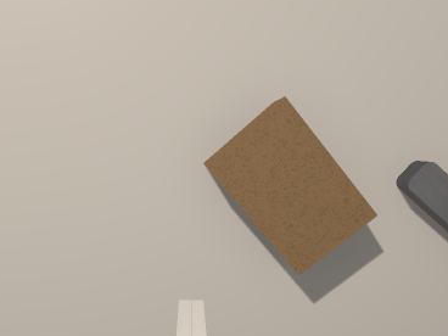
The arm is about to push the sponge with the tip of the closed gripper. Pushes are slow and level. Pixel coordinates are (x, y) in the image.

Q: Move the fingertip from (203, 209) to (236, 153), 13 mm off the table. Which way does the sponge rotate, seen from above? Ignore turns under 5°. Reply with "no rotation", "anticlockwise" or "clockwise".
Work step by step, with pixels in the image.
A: In the image, it goes mostly up.
The center of mass is at (286, 188).
The push's line passes left of the center of mass.
Pushing up, left of the center of mass, turns it clockwise.
Answer: clockwise
